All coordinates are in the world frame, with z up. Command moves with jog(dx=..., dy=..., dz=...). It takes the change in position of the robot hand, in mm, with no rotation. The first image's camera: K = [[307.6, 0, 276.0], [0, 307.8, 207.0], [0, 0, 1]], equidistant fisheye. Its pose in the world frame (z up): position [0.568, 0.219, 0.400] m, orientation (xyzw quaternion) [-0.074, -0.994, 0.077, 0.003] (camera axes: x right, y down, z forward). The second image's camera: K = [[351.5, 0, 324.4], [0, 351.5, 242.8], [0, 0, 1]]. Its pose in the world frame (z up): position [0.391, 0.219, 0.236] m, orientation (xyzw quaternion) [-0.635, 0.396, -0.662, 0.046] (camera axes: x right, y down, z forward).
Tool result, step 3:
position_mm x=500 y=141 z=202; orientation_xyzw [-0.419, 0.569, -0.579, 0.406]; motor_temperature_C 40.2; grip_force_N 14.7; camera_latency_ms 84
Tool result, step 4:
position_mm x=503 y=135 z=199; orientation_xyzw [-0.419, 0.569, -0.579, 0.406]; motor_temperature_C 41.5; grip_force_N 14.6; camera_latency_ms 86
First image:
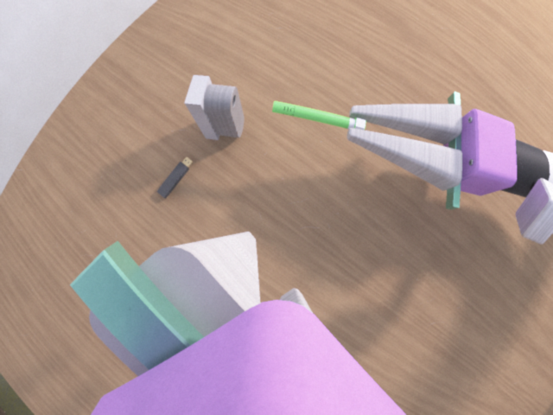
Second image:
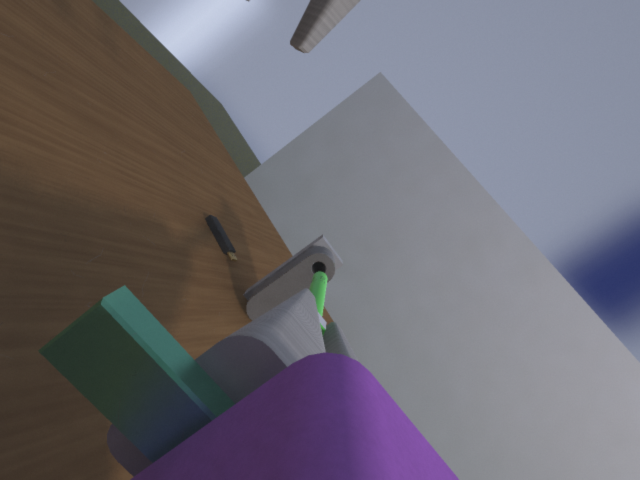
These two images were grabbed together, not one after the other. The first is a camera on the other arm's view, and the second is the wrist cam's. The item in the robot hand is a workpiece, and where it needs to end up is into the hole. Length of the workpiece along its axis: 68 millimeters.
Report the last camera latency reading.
86 ms
